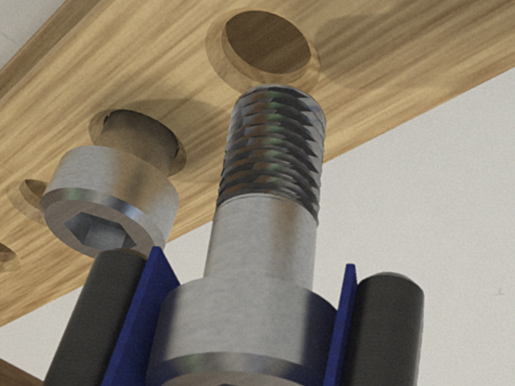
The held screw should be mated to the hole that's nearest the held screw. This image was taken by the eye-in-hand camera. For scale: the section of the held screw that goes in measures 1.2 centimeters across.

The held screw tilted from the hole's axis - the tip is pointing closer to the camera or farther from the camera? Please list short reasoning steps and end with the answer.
If it were straight, the held screw would be seen about 47° from end-on
It's seen about 45° from end-on
Its tail end leans 47 - 45 = 2° closer to the camera, so its tip points farther from the camera
Answer: farther
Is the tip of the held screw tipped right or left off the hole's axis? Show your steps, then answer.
Tip at (279, 117)
30 mm back along its center line: (253, 326)
If it were straight, that would be at (220, 325)
The difference has a component of 31.3 px right
At about 9.84 px/mm, that's 31.3 / 9.84 = 3.2 mm
Its tail end leans asin(3.2 / 30) = 6° that way, so its tip points left
Answer: left
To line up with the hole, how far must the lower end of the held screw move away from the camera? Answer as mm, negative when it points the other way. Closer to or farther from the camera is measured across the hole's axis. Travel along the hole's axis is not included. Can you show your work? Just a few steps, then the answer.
Tip at (279, 117), hole at (263, 58)
Gap along the axis ≈ 10.8 mm
Pushed straight in, it lands at (296, 59)
Its miss has a component of 11.0 px closer to the camera
Scale that way ≈ 5.68 px/mm
Offset = 11.0 / 5.68 = 1.9 mm
Answer: 1.9
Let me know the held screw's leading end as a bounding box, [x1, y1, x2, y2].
[233, 81, 325, 149]
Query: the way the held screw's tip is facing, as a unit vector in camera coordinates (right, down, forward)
[0.02, -0.85, 0.52]
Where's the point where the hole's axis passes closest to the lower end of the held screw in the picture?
(244, 116)
